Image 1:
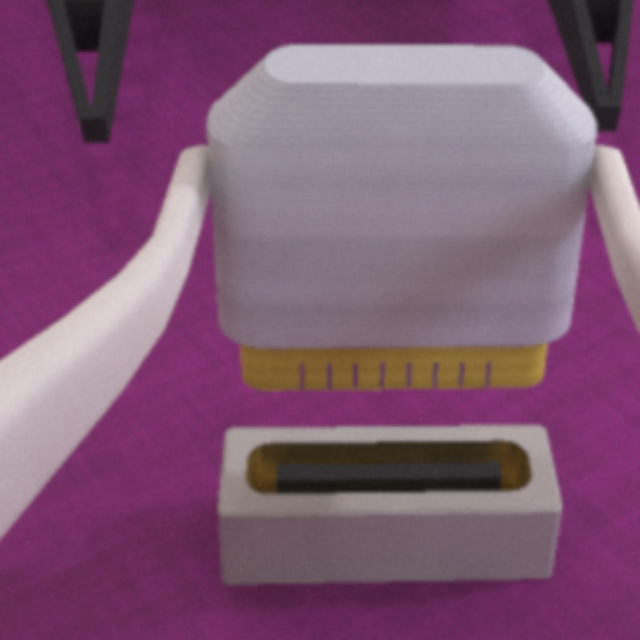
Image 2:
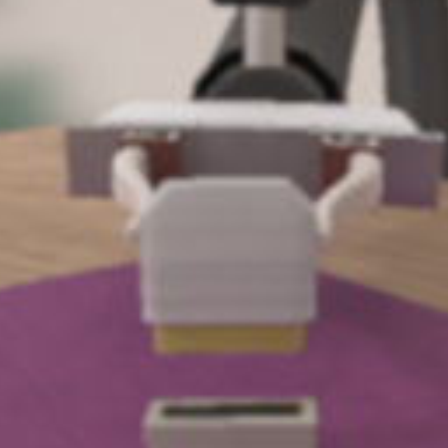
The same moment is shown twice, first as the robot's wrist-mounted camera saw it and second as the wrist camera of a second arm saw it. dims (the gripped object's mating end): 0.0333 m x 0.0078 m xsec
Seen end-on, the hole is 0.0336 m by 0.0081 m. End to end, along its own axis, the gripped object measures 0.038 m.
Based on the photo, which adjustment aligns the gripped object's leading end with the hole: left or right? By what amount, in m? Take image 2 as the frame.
0.0001 m left

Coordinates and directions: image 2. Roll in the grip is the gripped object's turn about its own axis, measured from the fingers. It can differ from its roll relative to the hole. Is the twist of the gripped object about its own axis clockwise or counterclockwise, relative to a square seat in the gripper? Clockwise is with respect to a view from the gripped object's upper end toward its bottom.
counterclockwise

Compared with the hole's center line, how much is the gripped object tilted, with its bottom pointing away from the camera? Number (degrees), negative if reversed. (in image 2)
0
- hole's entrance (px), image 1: x=389, y=466
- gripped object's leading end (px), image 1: x=393, y=366
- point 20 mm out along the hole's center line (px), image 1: x=395, y=336
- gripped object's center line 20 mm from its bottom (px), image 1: x=399, y=218
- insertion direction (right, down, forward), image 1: [-0.04, 0.85, 0.53]
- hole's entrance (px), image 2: x=231, y=410
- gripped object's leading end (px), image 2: x=230, y=347
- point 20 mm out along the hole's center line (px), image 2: x=229, y=329
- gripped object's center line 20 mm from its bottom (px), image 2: x=228, y=261
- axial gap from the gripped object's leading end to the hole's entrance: 0.0156 m
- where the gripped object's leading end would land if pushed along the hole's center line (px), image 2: x=232, y=410
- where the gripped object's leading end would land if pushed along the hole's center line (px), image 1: x=388, y=466
